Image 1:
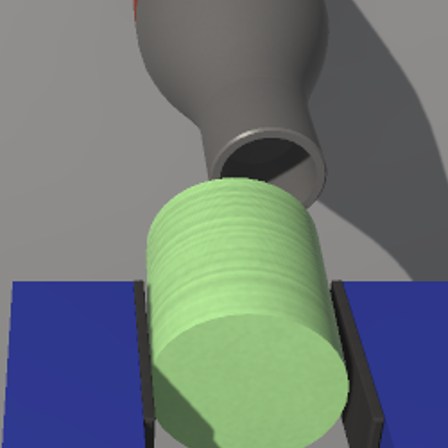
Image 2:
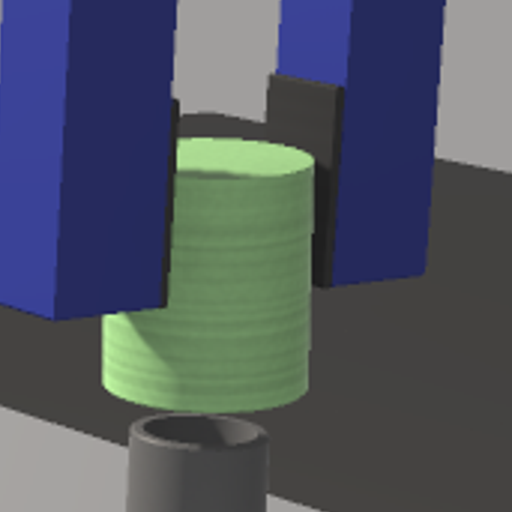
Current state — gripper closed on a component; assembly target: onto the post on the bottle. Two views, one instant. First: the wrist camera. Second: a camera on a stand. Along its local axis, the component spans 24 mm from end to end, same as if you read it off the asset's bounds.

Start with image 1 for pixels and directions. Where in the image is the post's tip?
(268, 178)
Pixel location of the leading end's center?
(231, 246)
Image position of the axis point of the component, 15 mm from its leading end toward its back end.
(240, 331)
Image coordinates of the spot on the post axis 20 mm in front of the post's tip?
(293, 283)
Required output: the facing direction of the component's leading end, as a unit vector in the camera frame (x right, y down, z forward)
[0.06, -0.49, 0.87]
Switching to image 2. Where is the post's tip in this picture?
(199, 430)
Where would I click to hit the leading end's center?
(205, 385)
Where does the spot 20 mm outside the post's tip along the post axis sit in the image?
(210, 244)
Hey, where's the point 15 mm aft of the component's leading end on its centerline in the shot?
(207, 243)
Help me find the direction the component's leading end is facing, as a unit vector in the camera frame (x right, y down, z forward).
[0.01, 0.98, 0.21]
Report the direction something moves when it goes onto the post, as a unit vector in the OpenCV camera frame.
[-0.03, 0.98, 0.18]
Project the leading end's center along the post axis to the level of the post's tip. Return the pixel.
(201, 448)
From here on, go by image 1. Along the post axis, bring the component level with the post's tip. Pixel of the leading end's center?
(226, 213)
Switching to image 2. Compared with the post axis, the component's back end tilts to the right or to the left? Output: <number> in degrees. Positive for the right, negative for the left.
-2
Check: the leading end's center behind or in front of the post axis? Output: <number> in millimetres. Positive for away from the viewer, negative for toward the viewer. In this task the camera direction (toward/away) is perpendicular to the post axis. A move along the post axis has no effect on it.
-7.4
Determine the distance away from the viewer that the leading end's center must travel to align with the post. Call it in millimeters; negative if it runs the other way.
+7.4
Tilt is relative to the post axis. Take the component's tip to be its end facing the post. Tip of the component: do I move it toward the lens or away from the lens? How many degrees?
Toward the lens, 2°
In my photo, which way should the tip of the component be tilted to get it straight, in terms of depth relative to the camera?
Toward the camera
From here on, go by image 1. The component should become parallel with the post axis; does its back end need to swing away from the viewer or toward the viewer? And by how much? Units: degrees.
1° away
